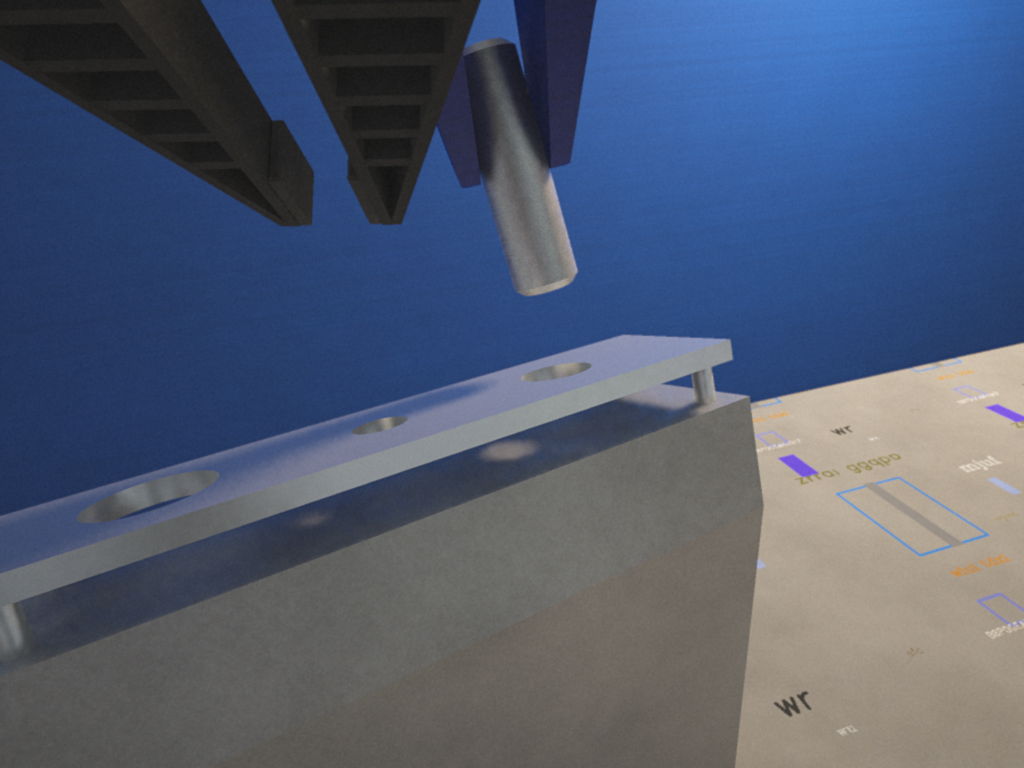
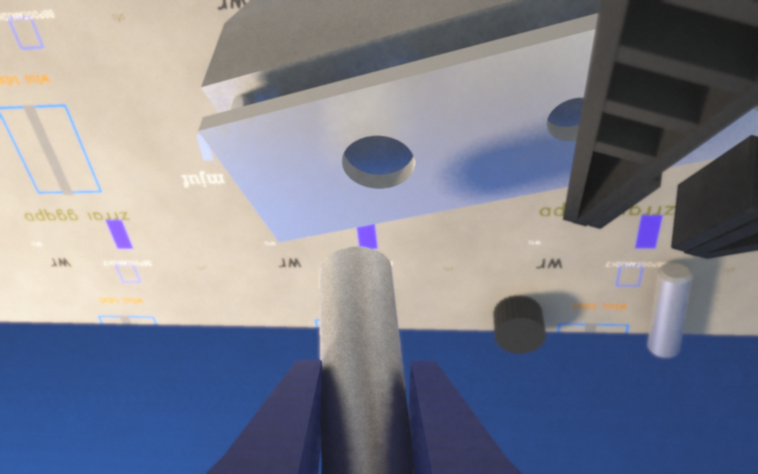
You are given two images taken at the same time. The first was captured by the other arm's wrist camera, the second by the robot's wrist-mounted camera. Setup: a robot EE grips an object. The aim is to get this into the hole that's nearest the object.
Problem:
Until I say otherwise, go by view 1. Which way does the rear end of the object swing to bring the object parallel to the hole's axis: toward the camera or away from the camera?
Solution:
away

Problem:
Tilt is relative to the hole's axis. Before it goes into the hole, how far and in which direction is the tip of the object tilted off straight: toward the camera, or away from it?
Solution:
4° away from the camera

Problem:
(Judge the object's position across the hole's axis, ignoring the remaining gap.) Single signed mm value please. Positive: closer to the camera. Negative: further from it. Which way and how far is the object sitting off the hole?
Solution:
-15.7

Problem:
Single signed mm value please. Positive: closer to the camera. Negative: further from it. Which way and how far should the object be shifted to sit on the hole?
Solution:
15.7
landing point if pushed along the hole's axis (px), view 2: [359, 204]
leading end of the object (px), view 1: [548, 287]
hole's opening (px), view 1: [556, 371]
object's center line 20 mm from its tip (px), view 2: [359, 334]
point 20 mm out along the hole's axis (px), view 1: [541, 292]
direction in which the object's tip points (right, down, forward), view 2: [-0.07, -0.73, 0.68]
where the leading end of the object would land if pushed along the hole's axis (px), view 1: [561, 359]

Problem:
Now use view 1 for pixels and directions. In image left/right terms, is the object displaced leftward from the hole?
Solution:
No

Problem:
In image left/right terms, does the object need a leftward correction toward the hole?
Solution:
Yes
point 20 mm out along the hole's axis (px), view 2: [375, 225]
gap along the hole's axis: 19.7 mm
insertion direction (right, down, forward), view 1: [0.19, 0.96, 0.20]
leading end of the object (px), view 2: [355, 264]
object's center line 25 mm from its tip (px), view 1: [521, 194]
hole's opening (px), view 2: [378, 163]
